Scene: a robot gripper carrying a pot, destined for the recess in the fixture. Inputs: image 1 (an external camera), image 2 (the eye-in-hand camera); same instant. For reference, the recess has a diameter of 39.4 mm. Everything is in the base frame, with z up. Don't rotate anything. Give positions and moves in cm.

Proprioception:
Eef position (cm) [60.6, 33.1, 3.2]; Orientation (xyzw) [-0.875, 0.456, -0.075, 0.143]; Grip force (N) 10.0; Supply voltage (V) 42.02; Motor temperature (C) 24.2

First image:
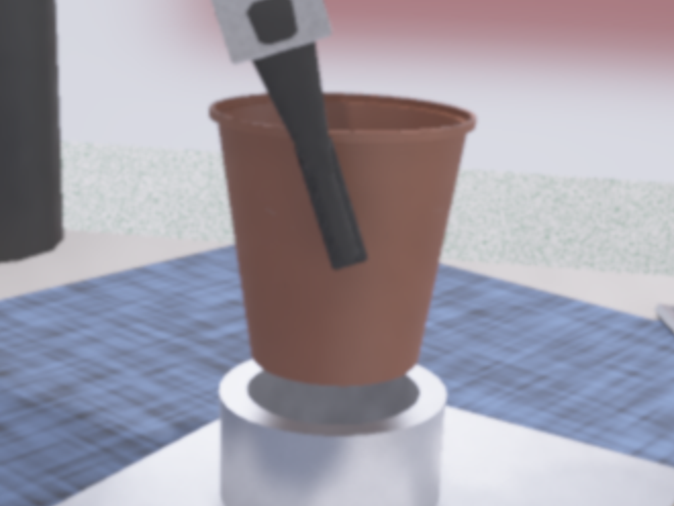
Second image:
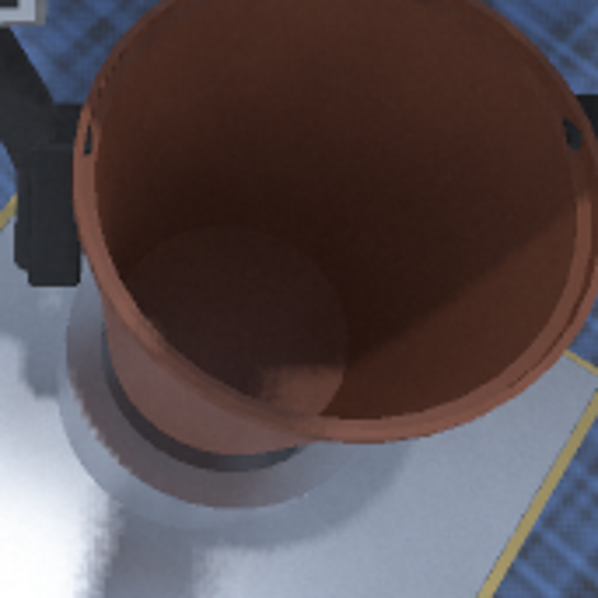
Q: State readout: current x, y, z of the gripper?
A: [60.6, 33.1, 3.2]
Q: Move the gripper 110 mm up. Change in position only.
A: [0.0, 0.0, 11.0]
